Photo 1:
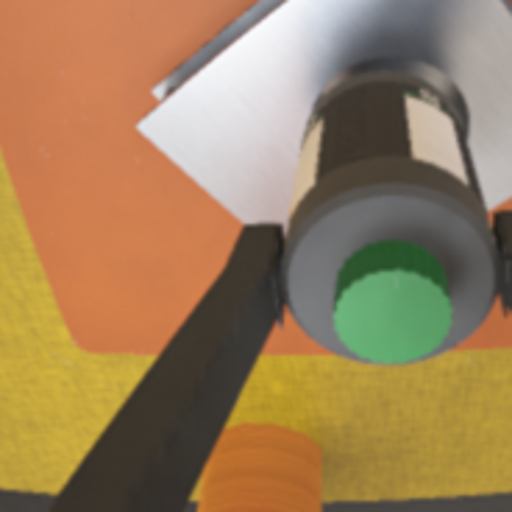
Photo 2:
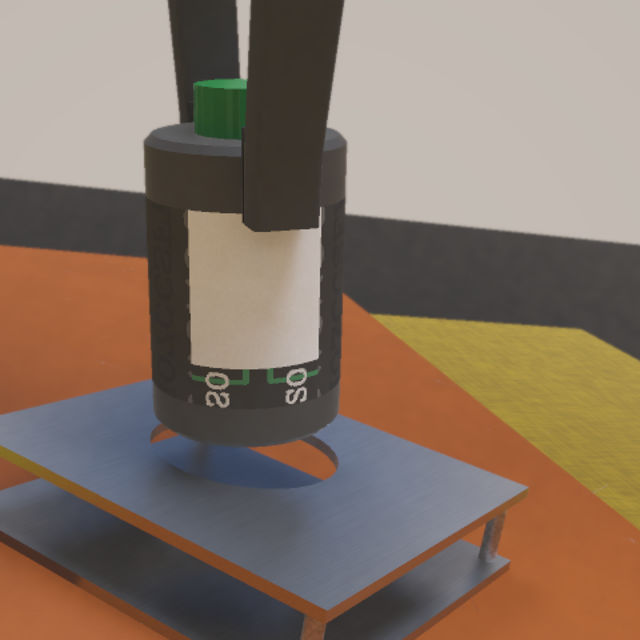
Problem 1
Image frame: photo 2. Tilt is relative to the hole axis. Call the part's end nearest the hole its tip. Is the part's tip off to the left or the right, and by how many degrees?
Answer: The right, 8°
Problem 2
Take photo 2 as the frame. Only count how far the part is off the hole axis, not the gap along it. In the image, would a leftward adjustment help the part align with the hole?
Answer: No
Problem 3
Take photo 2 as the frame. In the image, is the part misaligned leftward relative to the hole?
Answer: Yes
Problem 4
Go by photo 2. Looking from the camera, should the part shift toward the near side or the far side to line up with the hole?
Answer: Far side
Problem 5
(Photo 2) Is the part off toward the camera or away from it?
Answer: toward
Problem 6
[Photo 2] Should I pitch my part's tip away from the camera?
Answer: No.
